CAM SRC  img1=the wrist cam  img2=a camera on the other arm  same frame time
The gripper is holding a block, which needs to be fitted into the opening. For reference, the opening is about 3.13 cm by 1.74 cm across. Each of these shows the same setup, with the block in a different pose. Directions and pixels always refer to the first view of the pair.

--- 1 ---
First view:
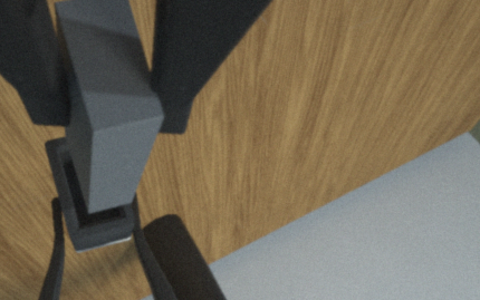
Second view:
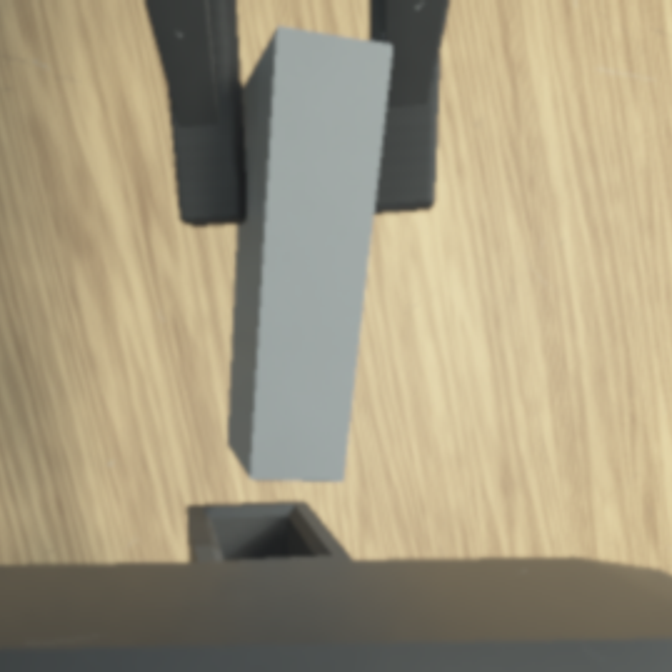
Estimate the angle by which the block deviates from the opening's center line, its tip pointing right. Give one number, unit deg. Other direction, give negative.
-4

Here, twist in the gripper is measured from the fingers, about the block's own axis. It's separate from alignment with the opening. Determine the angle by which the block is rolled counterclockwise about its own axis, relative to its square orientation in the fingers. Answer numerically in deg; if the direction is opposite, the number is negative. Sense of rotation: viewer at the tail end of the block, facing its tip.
+21
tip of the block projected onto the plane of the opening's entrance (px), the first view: [99, 181]
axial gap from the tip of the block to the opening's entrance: 13.6 mm

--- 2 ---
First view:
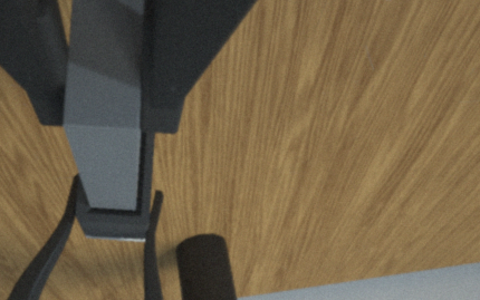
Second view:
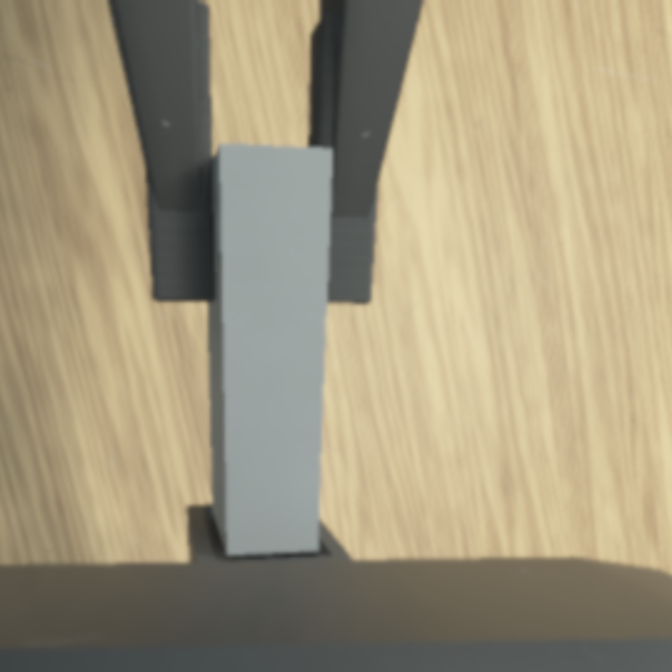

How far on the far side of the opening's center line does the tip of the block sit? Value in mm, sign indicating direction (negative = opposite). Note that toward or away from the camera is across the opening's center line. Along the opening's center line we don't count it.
0.0

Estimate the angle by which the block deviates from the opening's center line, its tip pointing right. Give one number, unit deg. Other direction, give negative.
0

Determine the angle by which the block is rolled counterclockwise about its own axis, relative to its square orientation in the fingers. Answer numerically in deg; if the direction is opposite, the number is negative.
0
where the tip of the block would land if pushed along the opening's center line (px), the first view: [115, 168]
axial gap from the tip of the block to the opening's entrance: 0.2 mm
